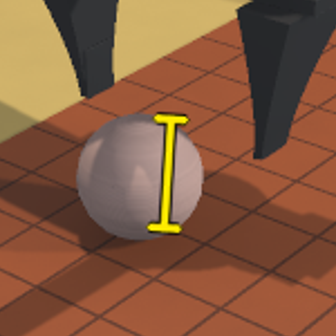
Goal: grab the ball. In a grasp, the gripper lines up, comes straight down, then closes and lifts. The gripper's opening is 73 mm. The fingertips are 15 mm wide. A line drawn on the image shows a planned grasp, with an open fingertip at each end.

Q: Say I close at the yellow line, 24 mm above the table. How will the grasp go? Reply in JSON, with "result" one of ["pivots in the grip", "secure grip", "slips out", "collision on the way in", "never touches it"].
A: {"result": "secure grip"}
